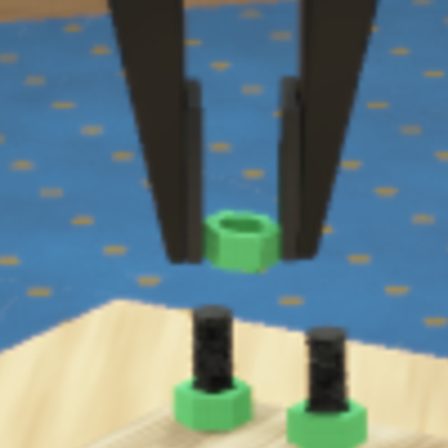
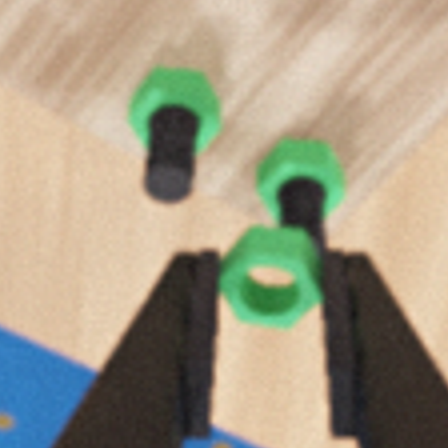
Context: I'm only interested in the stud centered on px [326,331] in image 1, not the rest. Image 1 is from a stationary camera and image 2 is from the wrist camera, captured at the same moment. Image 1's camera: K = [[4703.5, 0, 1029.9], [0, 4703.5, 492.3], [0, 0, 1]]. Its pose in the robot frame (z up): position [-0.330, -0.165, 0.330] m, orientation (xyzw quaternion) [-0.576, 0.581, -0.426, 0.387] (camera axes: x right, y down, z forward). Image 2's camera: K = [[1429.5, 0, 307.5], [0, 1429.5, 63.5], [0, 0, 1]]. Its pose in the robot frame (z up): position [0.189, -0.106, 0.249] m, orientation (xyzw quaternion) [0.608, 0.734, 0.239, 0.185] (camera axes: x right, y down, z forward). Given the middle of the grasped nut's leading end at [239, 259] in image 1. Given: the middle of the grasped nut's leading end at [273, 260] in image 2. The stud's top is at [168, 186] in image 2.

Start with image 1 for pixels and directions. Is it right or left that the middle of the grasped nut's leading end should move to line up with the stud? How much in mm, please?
Right, 12 mm
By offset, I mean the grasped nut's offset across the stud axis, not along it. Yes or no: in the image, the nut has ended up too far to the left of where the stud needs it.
Yes
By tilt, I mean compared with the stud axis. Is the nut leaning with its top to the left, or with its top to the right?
Top to the right
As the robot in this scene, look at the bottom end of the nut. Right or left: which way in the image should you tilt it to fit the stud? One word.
right
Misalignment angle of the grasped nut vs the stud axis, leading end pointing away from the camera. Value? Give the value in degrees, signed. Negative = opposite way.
4
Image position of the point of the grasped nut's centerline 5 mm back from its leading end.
[242, 225]
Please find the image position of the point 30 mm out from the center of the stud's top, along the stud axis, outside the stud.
[324, 121]
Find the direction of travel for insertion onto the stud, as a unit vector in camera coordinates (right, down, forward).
[-0.04, 0.94, 0.34]
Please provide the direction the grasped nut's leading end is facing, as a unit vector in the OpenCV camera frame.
[-0.16, 0.91, 0.38]
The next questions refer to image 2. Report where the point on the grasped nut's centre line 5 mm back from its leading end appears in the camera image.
[268, 291]
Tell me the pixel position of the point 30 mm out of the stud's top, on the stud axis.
[148, 393]
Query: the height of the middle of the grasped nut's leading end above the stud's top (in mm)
10 mm
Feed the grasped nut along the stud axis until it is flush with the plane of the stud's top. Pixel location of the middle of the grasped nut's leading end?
[273, 197]
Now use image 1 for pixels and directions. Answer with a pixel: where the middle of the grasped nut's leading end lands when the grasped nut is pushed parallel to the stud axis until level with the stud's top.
[240, 330]
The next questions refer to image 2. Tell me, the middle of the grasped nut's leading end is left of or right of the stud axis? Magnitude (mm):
Right, 12 mm
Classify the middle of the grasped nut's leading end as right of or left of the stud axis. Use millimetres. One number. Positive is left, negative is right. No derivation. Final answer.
-12
